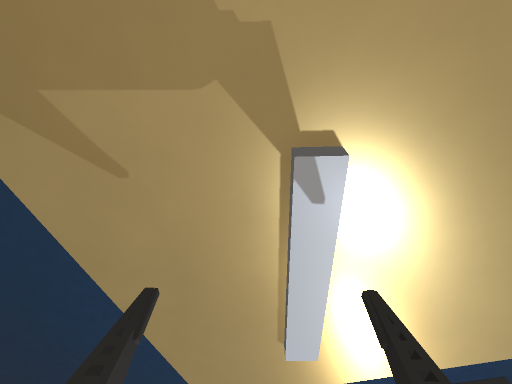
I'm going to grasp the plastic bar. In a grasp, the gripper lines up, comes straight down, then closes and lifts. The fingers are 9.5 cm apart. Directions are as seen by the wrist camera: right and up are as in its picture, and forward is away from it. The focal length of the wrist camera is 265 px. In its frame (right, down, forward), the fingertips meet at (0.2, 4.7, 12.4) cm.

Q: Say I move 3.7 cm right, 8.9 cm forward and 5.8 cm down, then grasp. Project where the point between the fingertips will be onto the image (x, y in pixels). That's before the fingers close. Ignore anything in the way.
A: (304, 321)

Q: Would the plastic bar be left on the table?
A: No.
